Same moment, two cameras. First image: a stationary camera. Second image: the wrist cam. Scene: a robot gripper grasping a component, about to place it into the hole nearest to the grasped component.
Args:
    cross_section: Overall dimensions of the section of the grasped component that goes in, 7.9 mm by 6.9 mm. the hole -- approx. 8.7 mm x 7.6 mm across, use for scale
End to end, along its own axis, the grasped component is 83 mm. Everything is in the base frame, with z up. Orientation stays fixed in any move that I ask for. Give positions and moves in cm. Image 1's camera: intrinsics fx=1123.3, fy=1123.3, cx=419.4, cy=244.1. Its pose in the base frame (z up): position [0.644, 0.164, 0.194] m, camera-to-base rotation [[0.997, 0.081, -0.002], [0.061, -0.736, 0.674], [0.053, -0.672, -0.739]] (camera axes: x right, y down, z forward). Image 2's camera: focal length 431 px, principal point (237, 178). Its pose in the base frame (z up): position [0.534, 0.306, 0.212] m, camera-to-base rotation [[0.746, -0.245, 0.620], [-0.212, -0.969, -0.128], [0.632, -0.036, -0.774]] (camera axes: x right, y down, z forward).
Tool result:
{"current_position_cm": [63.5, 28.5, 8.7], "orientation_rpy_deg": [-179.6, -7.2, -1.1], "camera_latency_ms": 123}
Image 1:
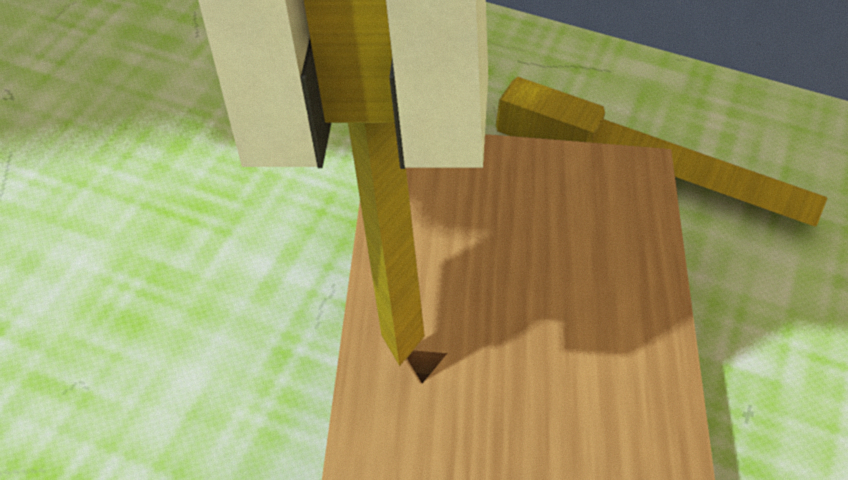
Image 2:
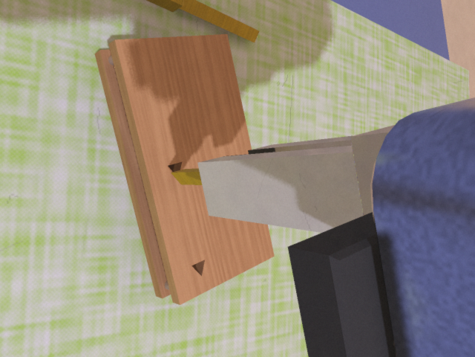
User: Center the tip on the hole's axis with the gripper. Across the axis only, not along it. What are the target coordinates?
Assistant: [63.9, 28.8, 8.7]

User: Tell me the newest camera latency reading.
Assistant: 123 ms
